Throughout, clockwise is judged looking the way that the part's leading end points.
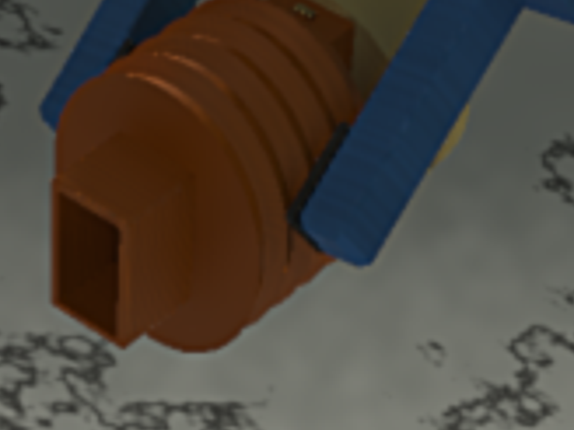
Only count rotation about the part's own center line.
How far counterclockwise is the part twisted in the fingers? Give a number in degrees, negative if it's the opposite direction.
9
